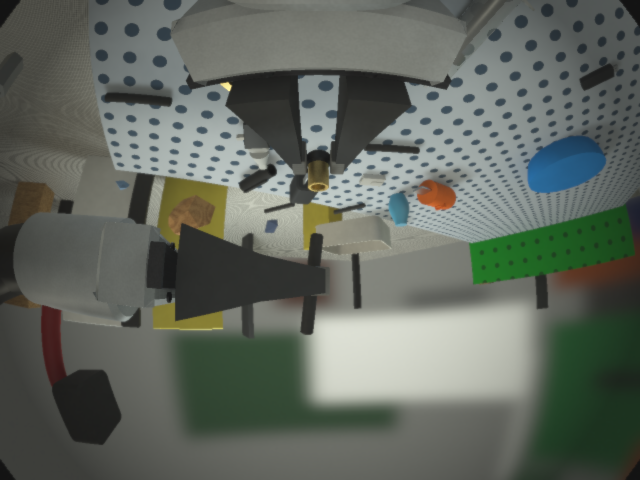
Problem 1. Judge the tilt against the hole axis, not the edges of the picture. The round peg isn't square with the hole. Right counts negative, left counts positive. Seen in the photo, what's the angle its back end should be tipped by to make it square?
-6°
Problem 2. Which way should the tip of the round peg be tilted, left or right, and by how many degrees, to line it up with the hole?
Left, 6 degrees
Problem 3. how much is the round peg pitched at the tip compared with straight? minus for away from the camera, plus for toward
+4°
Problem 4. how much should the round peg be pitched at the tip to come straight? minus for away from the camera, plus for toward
-4°
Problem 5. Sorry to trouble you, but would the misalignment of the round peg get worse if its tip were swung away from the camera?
No
